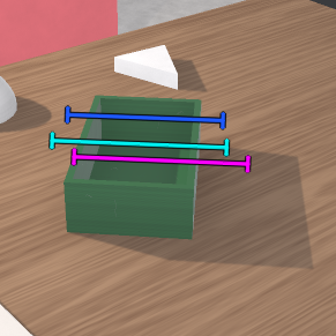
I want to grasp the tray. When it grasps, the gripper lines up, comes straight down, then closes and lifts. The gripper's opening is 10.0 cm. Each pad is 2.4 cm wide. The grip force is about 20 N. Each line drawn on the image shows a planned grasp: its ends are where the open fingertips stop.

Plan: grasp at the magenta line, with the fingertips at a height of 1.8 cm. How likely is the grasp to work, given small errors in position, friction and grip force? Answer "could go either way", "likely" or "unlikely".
likely
